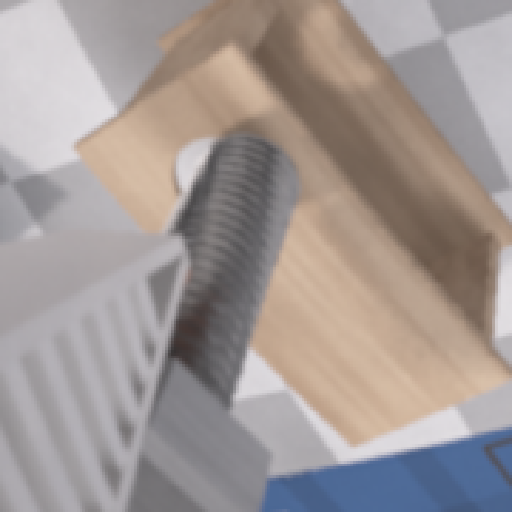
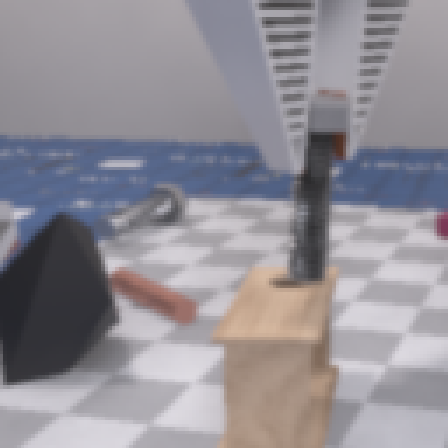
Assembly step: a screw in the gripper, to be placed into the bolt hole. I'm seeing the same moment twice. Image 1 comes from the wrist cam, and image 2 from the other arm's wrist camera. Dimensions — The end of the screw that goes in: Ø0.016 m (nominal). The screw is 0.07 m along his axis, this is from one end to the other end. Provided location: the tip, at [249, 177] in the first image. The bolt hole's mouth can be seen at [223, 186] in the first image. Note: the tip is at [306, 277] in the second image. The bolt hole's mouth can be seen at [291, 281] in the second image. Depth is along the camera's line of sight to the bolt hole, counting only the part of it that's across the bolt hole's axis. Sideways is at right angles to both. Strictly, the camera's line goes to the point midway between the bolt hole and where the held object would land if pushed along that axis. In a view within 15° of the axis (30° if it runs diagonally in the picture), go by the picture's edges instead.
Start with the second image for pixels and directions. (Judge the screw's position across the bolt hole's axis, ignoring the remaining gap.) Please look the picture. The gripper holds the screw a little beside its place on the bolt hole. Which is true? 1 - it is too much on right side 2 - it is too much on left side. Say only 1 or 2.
1

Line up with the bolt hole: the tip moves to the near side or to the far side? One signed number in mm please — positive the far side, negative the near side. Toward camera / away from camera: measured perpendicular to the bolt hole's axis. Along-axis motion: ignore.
1
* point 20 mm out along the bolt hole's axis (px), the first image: [185, 262]
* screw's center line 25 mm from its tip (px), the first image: [210, 270]
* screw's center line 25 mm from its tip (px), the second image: [310, 214]
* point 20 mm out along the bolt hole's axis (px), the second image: [291, 230]
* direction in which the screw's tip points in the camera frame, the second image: [-0.07, 0.99, 0.13]
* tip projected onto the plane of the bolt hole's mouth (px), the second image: [306, 281]
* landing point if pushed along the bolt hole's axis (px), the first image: [252, 171]

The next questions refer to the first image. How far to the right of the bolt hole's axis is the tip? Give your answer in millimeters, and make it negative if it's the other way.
3

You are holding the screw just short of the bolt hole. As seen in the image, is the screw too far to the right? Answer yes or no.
Yes

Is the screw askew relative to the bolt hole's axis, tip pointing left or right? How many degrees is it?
1° left

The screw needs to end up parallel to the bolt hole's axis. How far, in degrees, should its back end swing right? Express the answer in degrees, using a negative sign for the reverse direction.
-1
